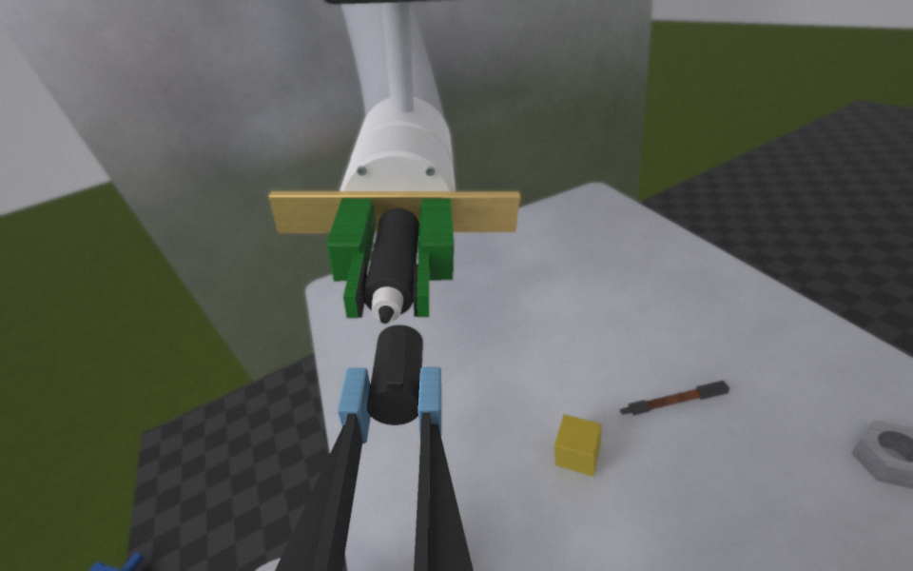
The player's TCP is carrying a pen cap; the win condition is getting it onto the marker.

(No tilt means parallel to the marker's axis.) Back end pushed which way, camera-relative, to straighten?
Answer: Away from the camera.
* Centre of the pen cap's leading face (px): [400, 341]
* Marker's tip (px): [384, 320]
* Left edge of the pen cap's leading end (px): [377, 338]
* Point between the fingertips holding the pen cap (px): [396, 384]
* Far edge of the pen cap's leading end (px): [398, 357]
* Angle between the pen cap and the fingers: 3°
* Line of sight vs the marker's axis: 43°
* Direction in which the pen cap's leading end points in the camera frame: [-0.04, -0.59, 0.81]
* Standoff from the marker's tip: 11.1 mm
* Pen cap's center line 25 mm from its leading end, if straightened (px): [394, 397]
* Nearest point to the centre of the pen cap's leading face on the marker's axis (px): [381, 341]
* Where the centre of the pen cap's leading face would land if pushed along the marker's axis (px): [402, 320]
